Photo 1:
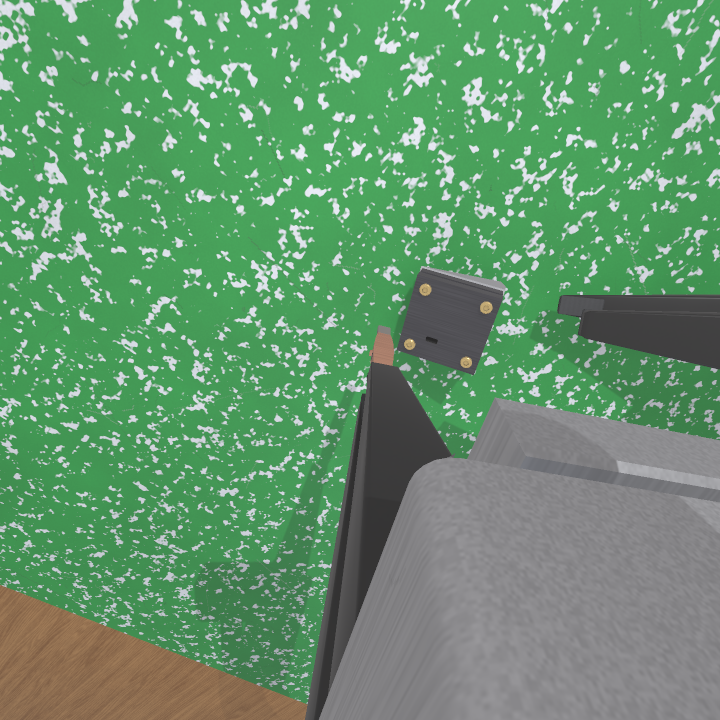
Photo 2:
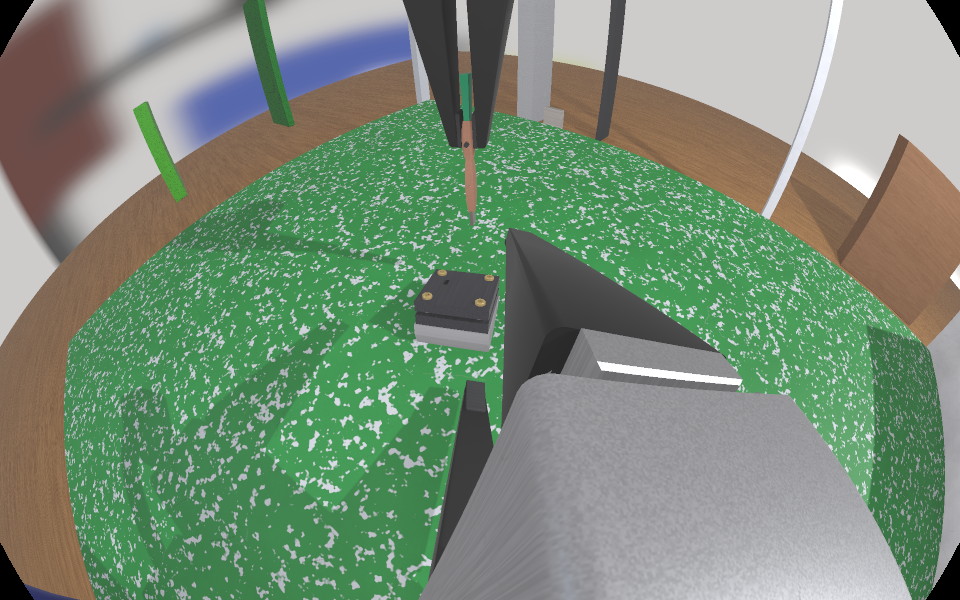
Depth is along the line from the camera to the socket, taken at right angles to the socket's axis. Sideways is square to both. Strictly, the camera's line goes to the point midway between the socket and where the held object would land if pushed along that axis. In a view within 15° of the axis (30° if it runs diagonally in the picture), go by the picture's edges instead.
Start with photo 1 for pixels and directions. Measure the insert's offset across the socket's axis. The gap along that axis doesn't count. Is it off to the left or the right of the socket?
left
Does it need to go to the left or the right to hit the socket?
right
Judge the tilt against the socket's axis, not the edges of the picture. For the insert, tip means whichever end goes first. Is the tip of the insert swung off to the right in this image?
No.
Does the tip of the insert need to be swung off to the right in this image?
Yes.
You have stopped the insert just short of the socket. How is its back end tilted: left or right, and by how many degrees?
Right, 13.3°
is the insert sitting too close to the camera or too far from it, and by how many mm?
too close to the camera, 6.4 mm
